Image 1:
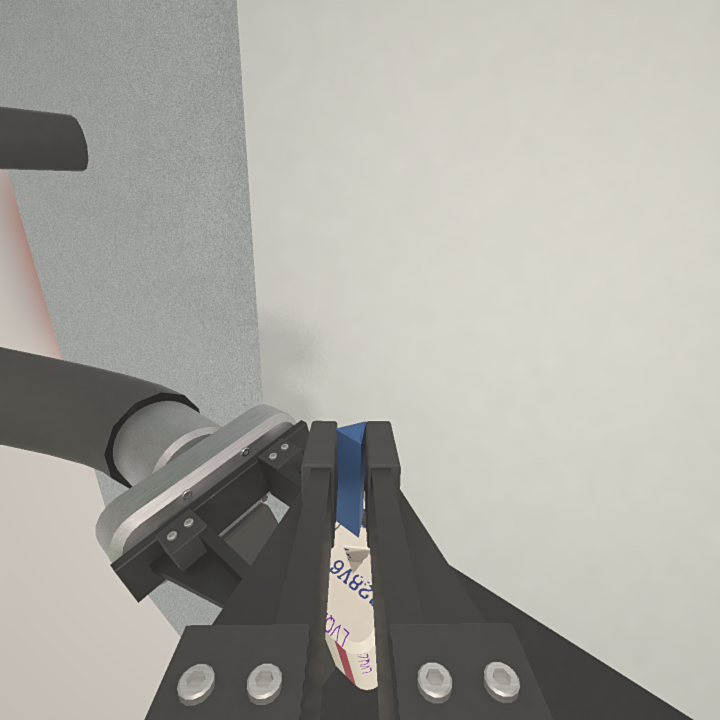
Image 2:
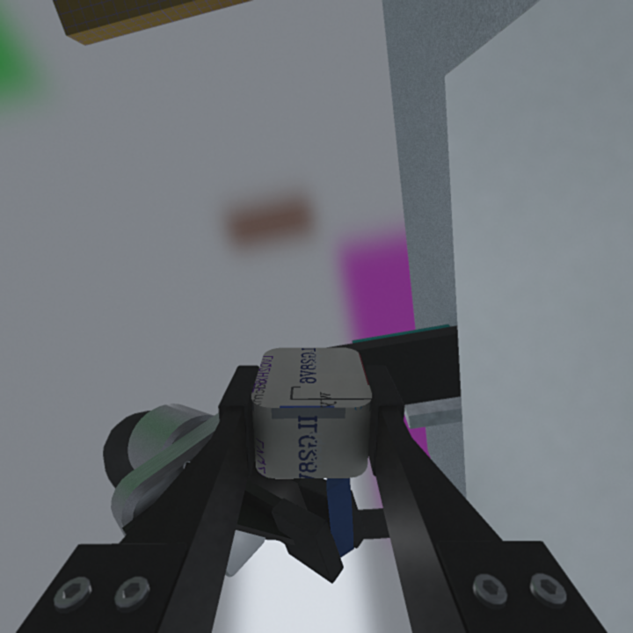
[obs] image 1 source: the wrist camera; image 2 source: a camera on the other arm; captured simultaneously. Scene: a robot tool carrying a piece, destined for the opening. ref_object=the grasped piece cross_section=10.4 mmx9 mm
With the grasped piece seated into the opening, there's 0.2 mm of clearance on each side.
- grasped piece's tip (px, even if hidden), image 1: [352, 525]
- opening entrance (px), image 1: [356, 555]
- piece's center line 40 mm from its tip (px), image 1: [353, 443]
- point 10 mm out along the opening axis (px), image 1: [352, 539]
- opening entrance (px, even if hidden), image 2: [328, 444]
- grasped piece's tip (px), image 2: [334, 477]
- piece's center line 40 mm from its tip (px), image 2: [339, 542]
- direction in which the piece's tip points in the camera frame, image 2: [-0.08, -0.90, -0.43]
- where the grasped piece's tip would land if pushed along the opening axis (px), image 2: [335, 446]
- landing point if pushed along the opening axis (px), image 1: [358, 549]
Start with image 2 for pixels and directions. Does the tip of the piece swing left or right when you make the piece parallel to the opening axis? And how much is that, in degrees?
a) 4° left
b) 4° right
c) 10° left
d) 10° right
b
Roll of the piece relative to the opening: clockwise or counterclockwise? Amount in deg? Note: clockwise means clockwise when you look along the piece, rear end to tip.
counterclockwise, 32°
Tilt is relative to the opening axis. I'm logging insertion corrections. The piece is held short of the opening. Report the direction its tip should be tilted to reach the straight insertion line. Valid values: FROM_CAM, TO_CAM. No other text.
FROM_CAM
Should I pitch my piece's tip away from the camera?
Yes.
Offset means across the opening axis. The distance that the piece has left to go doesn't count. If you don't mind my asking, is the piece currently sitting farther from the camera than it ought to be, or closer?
closer
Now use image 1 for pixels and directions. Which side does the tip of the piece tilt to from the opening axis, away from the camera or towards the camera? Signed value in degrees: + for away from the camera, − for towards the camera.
2
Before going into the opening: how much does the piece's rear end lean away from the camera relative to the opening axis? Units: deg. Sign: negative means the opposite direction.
-2
